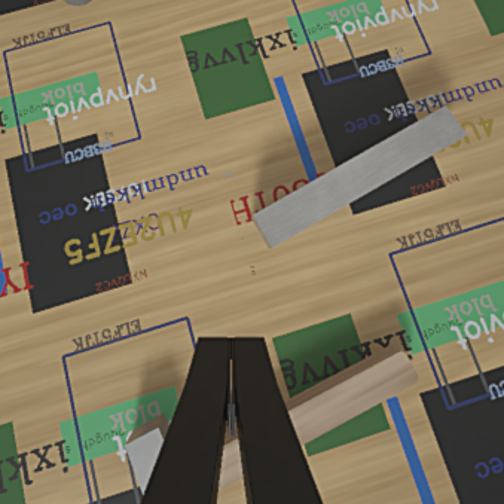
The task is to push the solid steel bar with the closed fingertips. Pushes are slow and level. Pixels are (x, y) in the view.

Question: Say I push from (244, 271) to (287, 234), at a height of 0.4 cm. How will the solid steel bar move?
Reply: It slides along with almost no turn.
